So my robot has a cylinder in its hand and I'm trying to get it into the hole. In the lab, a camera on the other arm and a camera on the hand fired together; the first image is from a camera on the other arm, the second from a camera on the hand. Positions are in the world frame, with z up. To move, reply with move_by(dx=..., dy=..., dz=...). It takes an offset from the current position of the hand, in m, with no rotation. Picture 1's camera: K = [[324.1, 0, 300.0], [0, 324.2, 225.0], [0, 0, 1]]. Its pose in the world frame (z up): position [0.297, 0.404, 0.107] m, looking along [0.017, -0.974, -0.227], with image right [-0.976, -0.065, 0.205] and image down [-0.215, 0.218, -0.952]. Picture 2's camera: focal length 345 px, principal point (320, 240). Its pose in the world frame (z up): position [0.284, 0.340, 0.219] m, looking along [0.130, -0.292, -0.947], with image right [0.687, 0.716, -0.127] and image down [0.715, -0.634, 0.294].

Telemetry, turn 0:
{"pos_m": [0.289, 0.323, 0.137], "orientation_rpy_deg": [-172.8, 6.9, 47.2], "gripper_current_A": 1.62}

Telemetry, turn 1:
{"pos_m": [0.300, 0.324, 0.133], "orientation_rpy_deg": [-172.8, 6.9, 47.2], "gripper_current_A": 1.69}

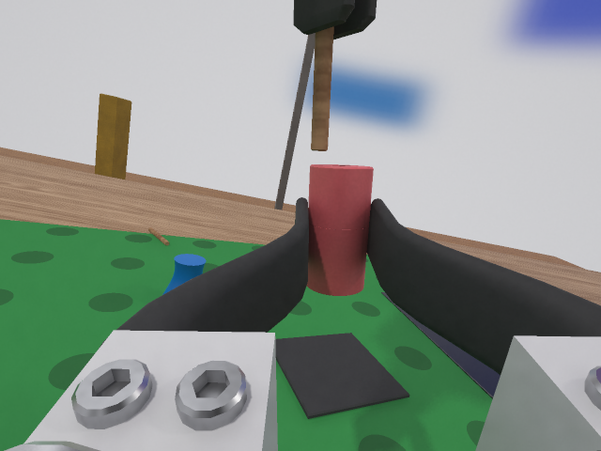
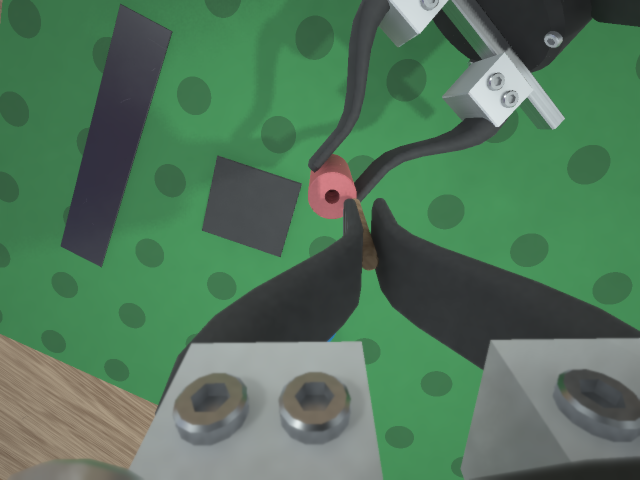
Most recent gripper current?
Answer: 1.69 A
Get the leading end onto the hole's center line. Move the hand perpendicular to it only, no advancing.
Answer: move_by(dx=-0.006, dy=-0.004, dz=0.001)
